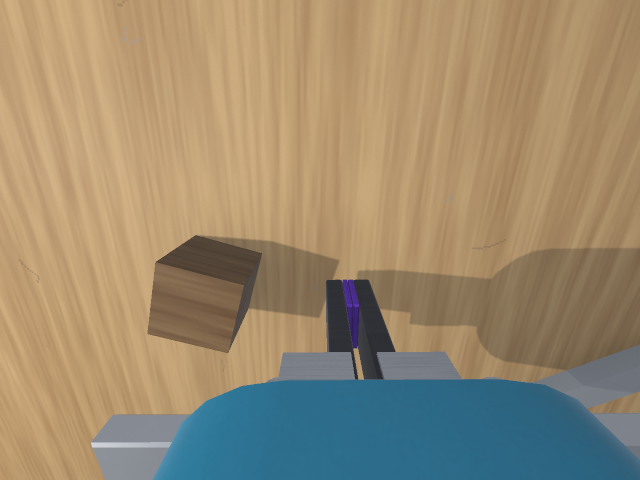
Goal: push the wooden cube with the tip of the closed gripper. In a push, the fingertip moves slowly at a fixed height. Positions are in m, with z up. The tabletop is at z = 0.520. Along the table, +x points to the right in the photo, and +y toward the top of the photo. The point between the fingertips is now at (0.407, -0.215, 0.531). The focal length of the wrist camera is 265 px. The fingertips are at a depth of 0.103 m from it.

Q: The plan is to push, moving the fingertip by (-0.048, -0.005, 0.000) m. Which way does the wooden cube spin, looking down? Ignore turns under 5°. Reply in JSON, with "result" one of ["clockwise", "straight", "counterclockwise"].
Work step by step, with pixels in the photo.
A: The push goes from (347, 298) to (226, 310).
In the photo, it goes mostly left.
The center of mass is at (210, 289). Projected to the push's height, it's at (213, 286).
The push's line passes below the center of mass.
Pushing left, below the center of mass, turns it clockwise.
Answer: {"result": "clockwise"}
